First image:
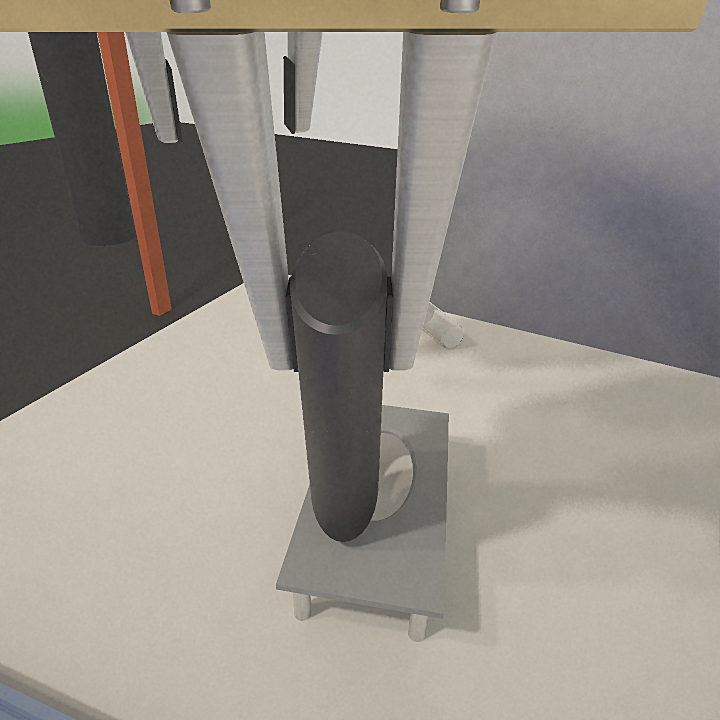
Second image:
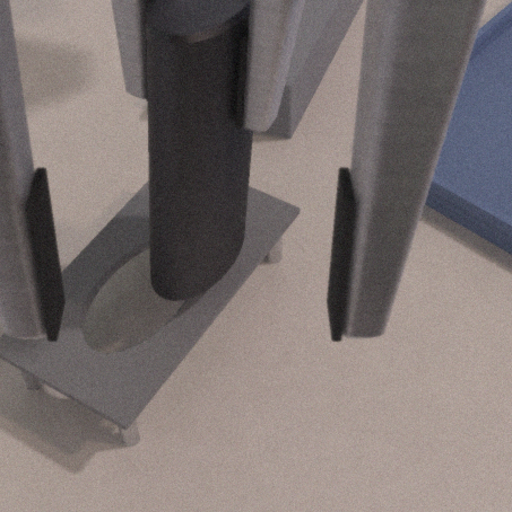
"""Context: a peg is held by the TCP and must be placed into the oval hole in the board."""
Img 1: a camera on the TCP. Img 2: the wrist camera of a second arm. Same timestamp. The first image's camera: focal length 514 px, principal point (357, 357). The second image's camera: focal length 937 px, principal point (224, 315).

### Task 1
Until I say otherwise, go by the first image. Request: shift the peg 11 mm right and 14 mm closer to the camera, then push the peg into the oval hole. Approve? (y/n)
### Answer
No. That move goes the wrong way. Swing the peg's back end 8.7° farther from the camera, pivoting on its tip. Turn it 9.6° clockwise, as seen from its back end. Shift the peg 11 mm right and 14 mm farther from the camera. Then guide it straight in.

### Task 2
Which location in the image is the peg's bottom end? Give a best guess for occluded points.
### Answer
(344, 483)

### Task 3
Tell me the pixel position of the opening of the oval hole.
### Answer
(379, 468)

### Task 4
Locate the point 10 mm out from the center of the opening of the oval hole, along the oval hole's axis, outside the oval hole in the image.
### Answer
(380, 446)

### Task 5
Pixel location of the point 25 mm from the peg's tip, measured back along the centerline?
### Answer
(343, 430)

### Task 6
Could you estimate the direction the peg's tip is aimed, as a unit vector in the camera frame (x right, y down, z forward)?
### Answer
[0.00, 0.76, 0.65]

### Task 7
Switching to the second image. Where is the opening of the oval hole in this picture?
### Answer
(141, 291)

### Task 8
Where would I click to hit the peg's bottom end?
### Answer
(198, 254)

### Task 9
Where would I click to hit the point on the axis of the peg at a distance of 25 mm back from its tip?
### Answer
(201, 181)

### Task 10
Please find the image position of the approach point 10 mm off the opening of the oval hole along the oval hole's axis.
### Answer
(136, 268)

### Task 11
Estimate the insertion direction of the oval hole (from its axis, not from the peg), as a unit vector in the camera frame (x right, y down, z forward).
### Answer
[0.05, 0.59, 0.80]

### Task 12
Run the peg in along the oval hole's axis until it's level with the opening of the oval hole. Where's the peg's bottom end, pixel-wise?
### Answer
(200, 268)

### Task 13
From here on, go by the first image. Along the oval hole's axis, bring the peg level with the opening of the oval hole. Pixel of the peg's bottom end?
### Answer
(344, 497)
